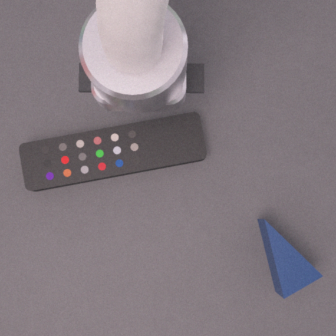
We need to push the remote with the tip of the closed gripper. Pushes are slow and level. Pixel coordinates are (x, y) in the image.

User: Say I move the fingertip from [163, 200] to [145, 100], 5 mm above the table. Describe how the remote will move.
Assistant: It slides, and turns counterclockwise by about 40° (seen from above).
